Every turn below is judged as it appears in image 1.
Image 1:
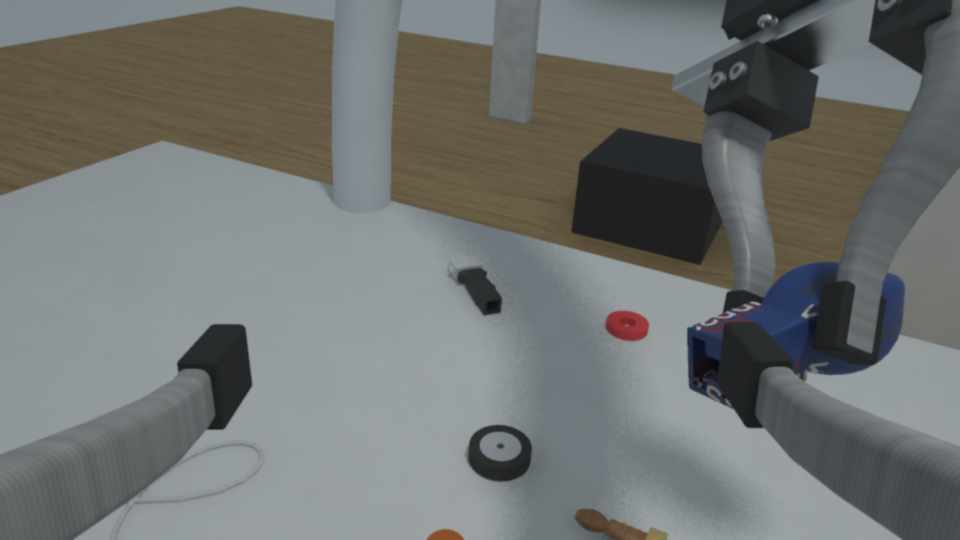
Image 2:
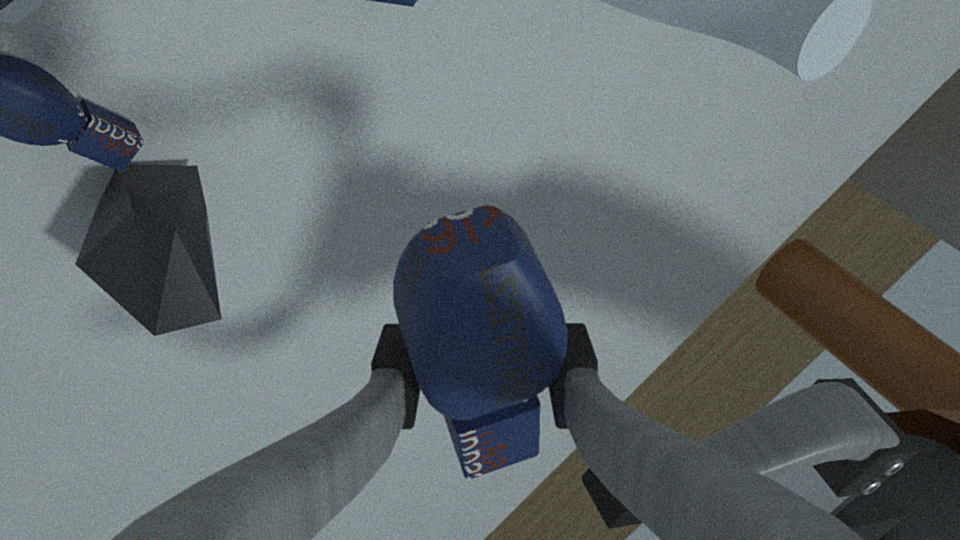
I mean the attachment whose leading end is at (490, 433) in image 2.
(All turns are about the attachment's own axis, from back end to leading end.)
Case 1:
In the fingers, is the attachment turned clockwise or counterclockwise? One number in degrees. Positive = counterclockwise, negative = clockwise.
-18.6
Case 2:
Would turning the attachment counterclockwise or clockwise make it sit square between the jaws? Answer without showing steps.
counterclockwise
